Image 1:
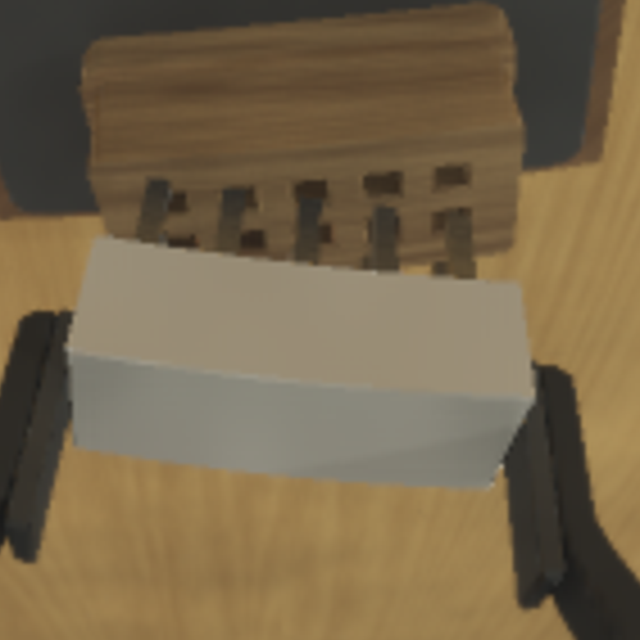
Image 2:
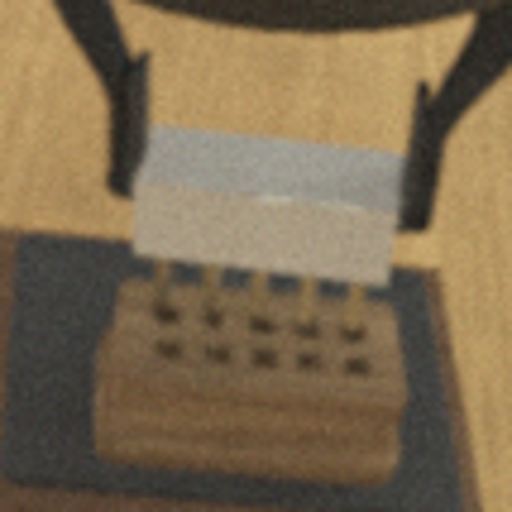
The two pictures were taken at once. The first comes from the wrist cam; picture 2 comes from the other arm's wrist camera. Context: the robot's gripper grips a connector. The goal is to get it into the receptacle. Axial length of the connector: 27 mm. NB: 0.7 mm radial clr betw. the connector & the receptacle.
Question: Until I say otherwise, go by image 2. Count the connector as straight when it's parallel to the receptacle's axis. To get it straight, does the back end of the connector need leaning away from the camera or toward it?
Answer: Toward the camera
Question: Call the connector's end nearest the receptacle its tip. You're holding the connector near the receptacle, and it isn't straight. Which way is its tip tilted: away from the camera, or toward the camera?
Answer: toward
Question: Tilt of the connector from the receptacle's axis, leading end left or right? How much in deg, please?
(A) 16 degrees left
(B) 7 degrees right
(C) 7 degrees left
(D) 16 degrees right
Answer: B
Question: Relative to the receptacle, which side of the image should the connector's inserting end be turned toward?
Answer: Left
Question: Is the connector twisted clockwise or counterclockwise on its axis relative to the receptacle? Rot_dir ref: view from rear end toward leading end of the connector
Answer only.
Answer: clockwise
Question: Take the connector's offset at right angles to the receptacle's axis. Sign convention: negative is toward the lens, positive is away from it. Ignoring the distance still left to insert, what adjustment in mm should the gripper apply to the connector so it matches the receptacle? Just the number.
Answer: -3.9
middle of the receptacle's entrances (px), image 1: [313, 216]
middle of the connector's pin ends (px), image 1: [304, 230]
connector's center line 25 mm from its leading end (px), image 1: [293, 418]
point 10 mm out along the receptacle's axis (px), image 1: [320, 285]
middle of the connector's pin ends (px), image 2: [260, 299]
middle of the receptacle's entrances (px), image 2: [261, 340]
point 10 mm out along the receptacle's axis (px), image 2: [272, 297]
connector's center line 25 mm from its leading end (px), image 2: [271, 175]
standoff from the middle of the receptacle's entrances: 5.4 mm
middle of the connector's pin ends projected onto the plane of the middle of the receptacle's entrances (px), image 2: [254, 322]
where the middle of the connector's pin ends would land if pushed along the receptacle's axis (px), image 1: [301, 193]
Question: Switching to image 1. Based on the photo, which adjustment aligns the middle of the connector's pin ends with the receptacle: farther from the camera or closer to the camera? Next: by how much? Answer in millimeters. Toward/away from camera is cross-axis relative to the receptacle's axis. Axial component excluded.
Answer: farther, 4.3 mm
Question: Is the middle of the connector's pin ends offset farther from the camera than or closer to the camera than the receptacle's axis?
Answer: closer
